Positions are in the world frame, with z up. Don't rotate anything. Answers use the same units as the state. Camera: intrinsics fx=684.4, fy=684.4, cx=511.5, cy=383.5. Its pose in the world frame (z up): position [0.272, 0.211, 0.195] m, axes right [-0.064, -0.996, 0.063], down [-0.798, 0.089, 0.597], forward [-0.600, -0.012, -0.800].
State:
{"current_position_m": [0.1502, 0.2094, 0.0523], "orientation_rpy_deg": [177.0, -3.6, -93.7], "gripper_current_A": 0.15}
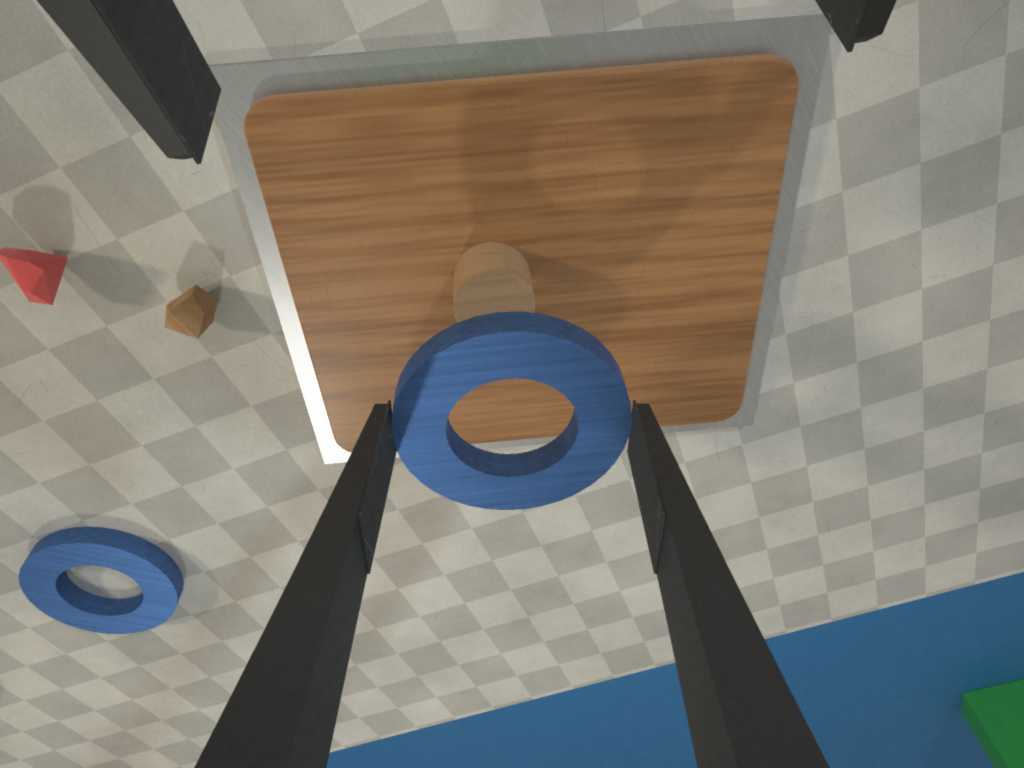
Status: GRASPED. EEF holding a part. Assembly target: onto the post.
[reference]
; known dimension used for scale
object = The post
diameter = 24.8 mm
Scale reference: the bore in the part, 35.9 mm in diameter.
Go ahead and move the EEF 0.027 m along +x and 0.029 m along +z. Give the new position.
[0.1772, 0.2094, 0.0813]

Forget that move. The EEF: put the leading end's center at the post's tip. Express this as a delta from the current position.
[0.0151, 0.0021, -0.0305]

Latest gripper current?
0.15 A
